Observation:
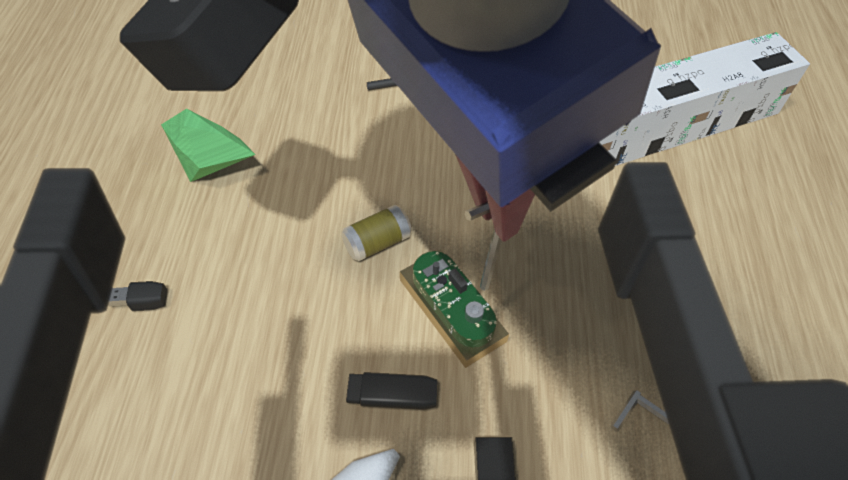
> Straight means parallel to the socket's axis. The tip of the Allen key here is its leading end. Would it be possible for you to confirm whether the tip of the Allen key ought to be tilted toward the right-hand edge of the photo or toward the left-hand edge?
It ought to be tilted toward the right-hand edge.
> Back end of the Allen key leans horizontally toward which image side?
Right
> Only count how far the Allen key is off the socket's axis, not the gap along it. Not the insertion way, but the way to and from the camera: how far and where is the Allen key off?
6.0 mm too far from the camera
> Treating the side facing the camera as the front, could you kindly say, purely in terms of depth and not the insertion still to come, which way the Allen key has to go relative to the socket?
Toward the front
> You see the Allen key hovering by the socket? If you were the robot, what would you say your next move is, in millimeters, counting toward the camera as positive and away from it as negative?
+6.0 mm
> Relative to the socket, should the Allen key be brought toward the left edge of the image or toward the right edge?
It should be brought toward the left edge.
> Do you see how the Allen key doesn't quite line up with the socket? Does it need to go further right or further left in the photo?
It needs to go further left.
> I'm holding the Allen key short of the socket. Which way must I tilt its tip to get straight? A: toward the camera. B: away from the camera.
B
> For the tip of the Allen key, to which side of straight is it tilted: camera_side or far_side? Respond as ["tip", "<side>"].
["tip", "camera_side"]
